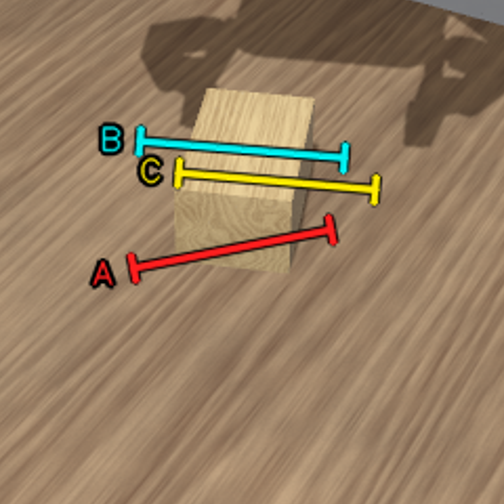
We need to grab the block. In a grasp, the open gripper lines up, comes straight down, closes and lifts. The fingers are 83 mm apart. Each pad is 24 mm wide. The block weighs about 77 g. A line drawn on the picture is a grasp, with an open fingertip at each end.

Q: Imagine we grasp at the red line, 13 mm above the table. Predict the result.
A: It slips out as the fingers close.
